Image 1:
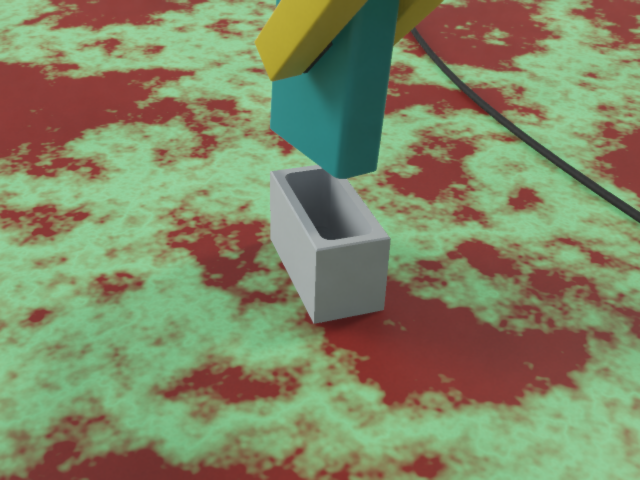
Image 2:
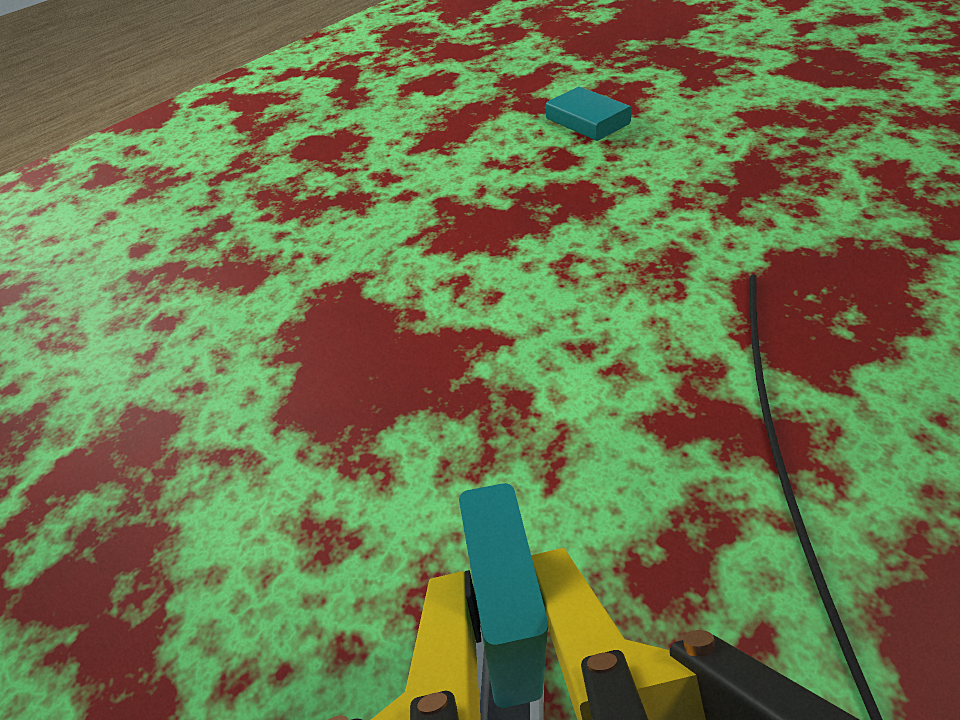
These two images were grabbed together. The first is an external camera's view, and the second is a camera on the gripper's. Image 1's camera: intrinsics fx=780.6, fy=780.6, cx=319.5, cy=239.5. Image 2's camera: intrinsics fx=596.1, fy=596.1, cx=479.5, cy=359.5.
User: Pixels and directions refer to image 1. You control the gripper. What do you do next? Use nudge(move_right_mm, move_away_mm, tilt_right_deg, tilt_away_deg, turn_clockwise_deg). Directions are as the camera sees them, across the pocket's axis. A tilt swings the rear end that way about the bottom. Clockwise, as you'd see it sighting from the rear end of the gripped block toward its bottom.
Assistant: nudge(1.9, -6.9, -3, -1, 15)
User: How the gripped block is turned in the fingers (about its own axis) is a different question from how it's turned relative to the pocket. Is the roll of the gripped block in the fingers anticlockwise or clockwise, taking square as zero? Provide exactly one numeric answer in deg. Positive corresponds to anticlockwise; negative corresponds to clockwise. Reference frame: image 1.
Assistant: 0
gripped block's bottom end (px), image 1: (321, 147)
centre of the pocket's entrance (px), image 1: (326, 201)
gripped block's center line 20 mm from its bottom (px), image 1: (327, 74)
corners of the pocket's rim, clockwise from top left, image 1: (282, 173), (329, 167), (375, 233), (323, 241)
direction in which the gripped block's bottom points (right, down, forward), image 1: [-0.08, 0.84, 0.54]
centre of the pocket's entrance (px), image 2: (506, 676)
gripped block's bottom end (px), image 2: (506, 635)
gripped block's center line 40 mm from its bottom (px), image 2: (501, 575)
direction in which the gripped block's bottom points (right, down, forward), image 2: [0.06, 0.67, 0.74]
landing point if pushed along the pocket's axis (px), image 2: (509, 649)
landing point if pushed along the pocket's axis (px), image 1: (319, 188)
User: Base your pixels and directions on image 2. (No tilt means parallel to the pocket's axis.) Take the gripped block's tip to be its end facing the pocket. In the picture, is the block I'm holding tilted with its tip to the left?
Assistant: Yes
